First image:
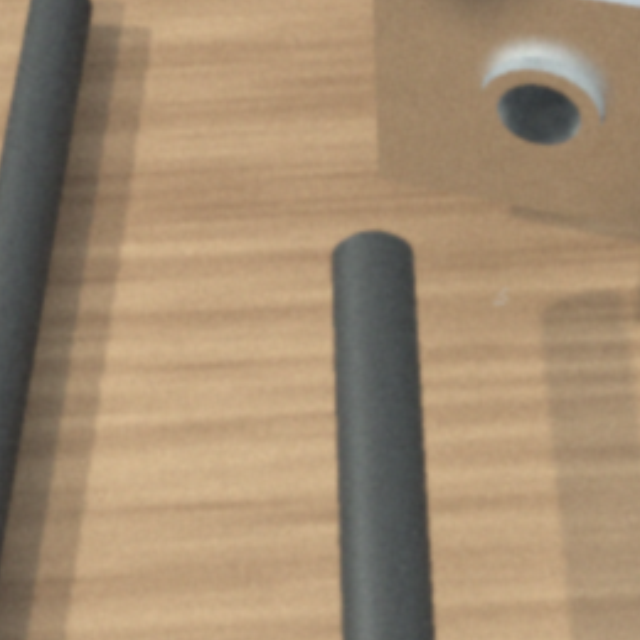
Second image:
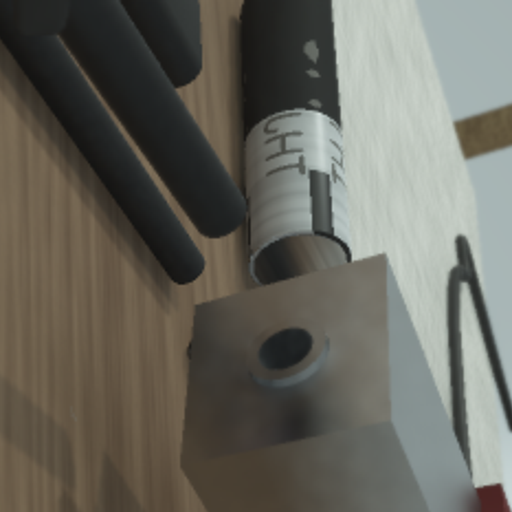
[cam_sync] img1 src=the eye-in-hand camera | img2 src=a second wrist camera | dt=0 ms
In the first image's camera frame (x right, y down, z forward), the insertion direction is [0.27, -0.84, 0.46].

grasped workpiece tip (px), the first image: (372, 253)
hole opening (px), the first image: (539, 115)
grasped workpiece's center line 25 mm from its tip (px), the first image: (385, 565)
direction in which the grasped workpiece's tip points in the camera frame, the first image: [-0.03, -0.87, 0.49]
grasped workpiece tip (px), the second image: (221, 215)
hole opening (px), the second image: (285, 348)
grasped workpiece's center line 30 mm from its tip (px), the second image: (101, 37)
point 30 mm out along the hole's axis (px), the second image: (179, 128)
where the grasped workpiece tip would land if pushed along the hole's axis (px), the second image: (261, 299)
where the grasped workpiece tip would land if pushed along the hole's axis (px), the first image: (418, 120)
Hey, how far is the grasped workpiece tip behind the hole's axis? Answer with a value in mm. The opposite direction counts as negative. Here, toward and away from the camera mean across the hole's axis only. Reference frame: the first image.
+5
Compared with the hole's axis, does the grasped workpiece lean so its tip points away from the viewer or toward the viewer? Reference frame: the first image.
away
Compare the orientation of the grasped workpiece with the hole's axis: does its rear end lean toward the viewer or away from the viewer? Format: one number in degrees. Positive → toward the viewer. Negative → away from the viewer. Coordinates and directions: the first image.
+4
